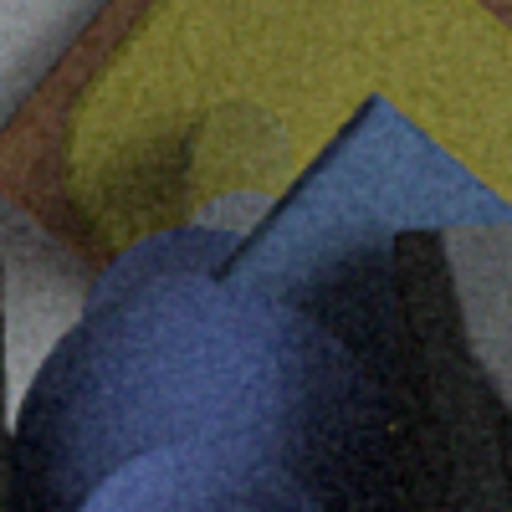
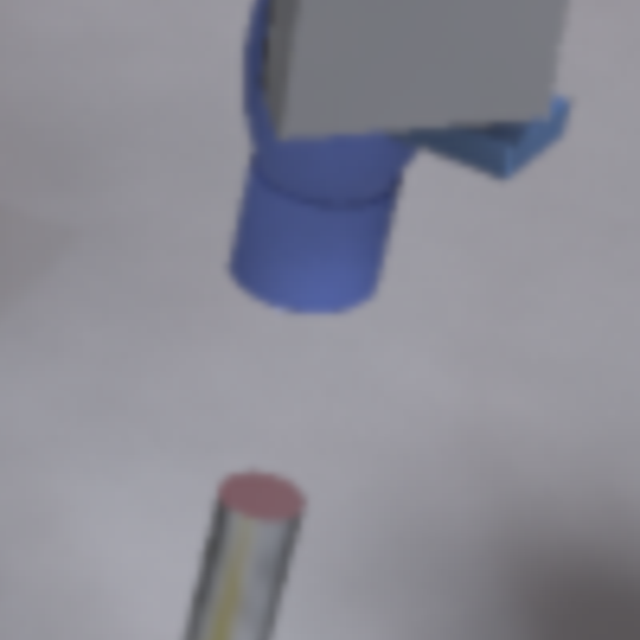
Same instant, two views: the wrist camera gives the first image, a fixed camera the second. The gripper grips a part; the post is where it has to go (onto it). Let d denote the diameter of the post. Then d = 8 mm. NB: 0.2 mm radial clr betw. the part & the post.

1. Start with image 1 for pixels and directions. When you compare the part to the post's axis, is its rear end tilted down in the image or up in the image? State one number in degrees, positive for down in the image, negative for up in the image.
1

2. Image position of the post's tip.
(245,254)

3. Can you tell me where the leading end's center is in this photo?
(199,344)

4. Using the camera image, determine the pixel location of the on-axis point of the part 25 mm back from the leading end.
(201,488)

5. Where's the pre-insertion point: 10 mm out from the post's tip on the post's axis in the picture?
(249,290)

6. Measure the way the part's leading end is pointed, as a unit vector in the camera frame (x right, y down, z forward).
[-0.01, -0.30, 0.95]

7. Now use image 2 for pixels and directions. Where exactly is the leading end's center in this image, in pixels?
(302,276)

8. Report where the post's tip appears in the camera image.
(262,496)

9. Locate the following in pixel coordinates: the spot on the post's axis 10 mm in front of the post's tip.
(284,404)

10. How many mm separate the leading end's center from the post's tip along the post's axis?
21.7 mm

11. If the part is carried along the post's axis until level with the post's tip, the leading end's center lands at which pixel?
(253,477)

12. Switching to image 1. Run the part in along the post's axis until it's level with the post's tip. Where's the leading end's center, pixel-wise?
(198,260)

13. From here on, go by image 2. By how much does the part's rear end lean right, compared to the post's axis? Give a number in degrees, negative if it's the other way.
-1

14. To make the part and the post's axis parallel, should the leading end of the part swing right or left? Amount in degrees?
Left, 1°
